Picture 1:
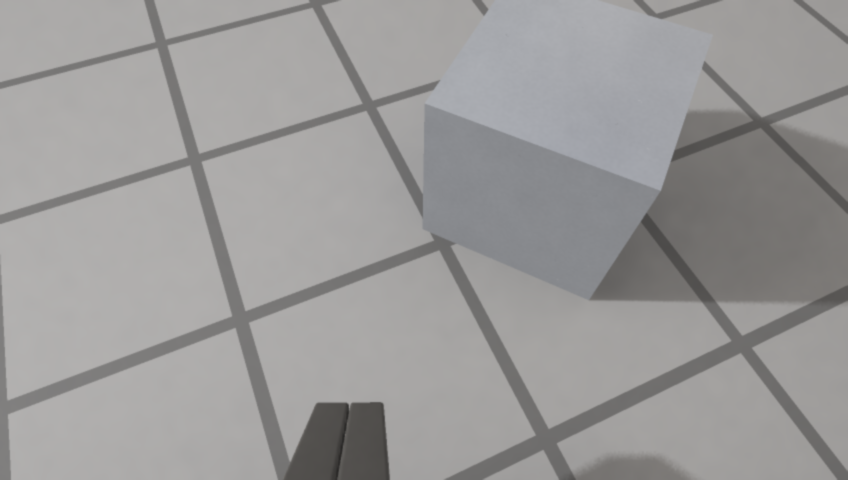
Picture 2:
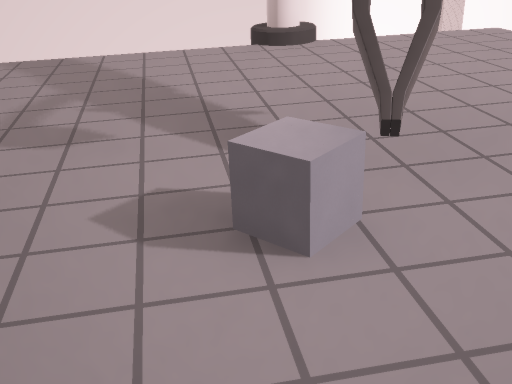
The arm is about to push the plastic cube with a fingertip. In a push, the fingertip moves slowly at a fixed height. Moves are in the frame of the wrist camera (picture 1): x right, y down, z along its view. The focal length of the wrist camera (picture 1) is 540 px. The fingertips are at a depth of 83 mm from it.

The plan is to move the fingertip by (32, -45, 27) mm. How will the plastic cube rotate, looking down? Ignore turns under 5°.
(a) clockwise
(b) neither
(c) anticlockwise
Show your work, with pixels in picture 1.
The push goes from (351, 445) to (527, 173).
In picture 1, it goes mostly up.
The center of mass is at (551, 142). Projected to the push's height, it's at (557, 125).
The push's line passes through the center of mass.
Pushing up, through the center of mass, slides it with almost no turn.
Answer: b
